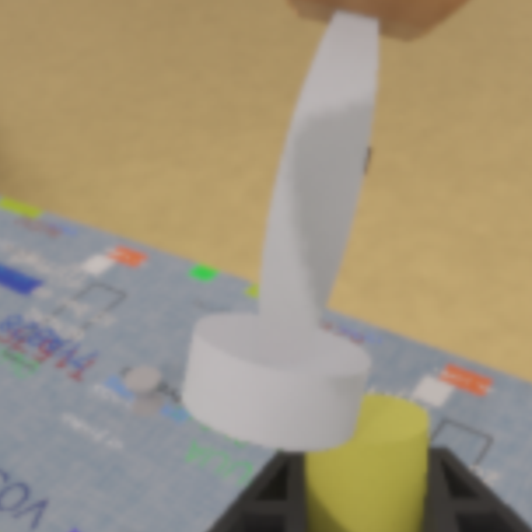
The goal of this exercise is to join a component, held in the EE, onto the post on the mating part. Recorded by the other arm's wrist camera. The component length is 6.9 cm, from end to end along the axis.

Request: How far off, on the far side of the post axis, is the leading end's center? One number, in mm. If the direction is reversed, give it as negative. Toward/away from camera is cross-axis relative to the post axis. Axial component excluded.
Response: -4.6
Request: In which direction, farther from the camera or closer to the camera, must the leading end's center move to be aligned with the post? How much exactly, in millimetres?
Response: farther, 4.6 mm
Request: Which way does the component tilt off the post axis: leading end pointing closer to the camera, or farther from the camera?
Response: closer
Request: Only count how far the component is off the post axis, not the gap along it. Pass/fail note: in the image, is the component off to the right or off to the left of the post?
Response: Off to the left
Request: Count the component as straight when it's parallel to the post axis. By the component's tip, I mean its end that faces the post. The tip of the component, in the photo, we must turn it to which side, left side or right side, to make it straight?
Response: right
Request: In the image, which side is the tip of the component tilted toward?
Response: Left
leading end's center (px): (268, 413)
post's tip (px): (368, 416)
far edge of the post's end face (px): (365, 393)
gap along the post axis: 2.4 mm
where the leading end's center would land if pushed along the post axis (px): (268, 433)
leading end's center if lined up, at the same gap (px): (368, 397)
